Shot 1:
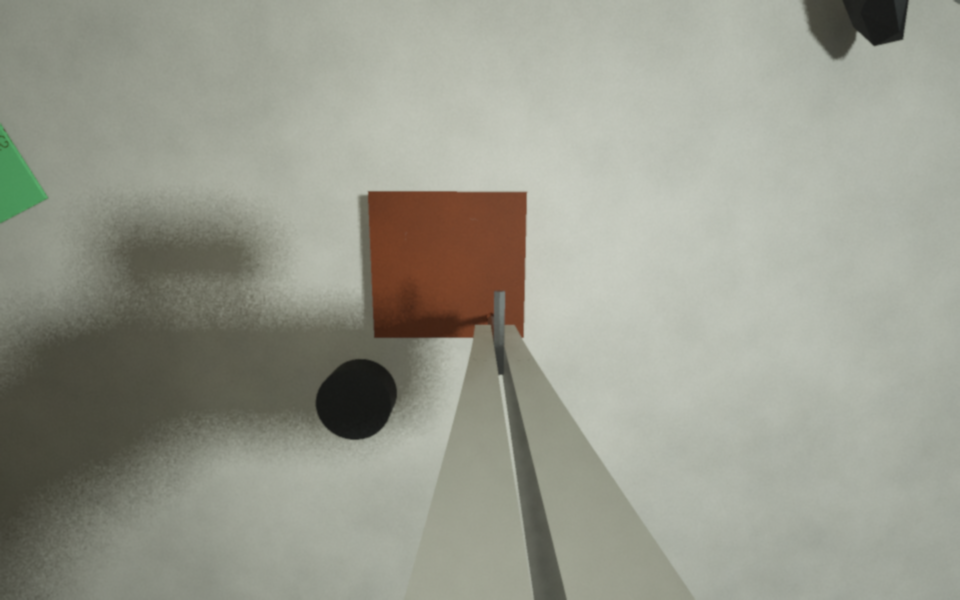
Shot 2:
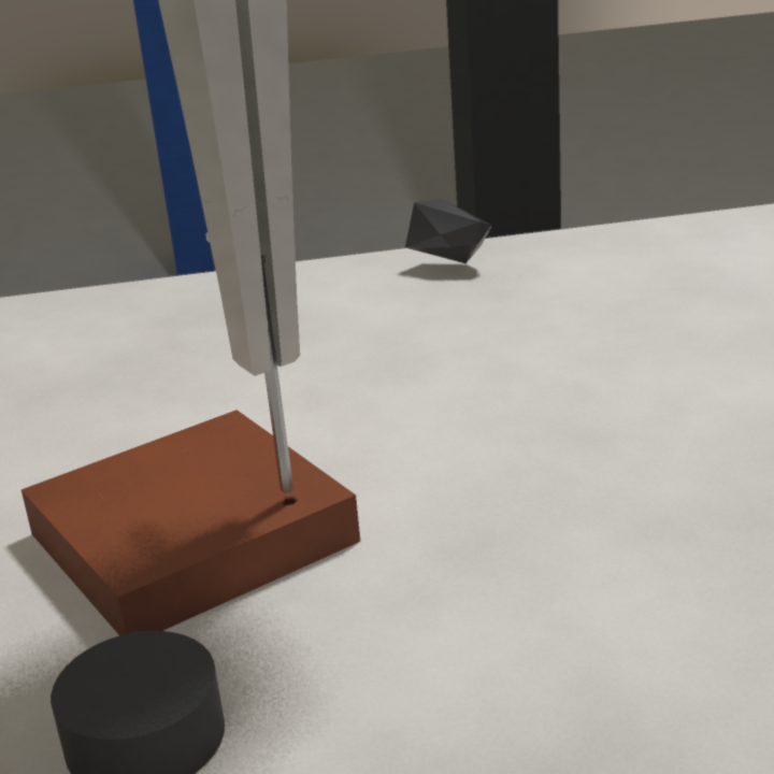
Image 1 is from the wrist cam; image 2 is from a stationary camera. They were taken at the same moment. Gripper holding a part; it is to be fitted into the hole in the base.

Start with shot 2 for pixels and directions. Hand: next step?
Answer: It's lined up and straight, so guide it straight in.
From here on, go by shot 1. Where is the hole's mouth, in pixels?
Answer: (491, 317)
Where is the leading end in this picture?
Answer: (491, 319)
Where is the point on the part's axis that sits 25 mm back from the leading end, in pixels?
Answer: (493, 334)
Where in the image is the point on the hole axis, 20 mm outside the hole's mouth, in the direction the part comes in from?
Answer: (492, 329)
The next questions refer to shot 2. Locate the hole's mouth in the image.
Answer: (288, 500)
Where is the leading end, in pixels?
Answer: (286, 490)
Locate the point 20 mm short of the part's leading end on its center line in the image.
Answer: (277, 417)
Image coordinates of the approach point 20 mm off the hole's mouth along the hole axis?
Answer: (279, 428)
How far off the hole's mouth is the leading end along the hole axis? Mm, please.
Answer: 3 mm
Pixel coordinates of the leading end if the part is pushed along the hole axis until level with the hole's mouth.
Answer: (288, 500)
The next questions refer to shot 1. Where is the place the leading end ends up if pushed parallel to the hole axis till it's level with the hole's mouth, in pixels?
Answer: (490, 317)
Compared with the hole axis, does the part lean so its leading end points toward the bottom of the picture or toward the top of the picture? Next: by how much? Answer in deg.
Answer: 0.4° down
